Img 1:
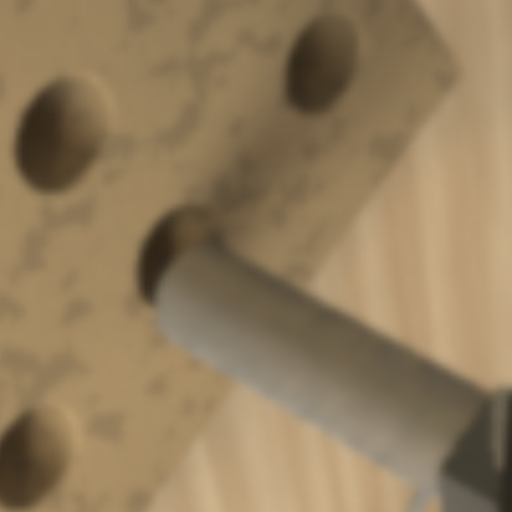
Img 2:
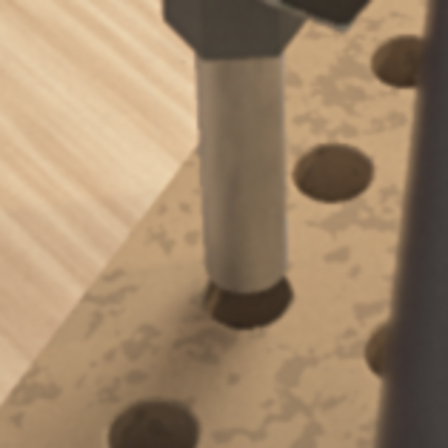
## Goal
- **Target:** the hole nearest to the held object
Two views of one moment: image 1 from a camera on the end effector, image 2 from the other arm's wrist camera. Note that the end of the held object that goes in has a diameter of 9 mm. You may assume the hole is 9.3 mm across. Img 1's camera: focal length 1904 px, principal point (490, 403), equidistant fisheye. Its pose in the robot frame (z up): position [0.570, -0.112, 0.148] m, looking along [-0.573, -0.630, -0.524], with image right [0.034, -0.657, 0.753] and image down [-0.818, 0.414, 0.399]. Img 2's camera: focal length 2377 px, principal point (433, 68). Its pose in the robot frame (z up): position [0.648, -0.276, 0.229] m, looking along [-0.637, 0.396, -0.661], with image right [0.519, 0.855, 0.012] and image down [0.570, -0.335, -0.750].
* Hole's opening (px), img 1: (181, 256)
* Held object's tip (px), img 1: (190, 289)
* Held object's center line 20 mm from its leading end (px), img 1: (357, 385)
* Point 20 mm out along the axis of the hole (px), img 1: (349, 346)
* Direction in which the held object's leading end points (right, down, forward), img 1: [-0.74, -0.41, 0.54]
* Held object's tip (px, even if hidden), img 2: (246, 267)
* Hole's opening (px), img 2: (247, 296)
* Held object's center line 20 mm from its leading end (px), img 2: (241, 129)
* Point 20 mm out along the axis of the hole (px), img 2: (239, 160)
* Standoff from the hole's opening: 2.2 mm
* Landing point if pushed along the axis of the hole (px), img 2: (247, 281)
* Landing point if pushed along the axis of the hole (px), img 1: (173, 280)

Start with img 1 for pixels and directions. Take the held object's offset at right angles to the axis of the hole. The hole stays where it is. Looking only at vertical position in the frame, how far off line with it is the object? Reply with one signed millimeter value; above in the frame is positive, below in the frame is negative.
-2.1 mm

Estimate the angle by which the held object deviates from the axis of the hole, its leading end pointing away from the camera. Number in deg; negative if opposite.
0.8

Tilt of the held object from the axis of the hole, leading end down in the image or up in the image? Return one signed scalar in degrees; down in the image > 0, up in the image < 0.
-0.7

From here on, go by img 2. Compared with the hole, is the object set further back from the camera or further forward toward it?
Further back

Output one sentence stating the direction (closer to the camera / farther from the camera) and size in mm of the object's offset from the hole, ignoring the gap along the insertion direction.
The object is 2.2 mm farther from the camera.
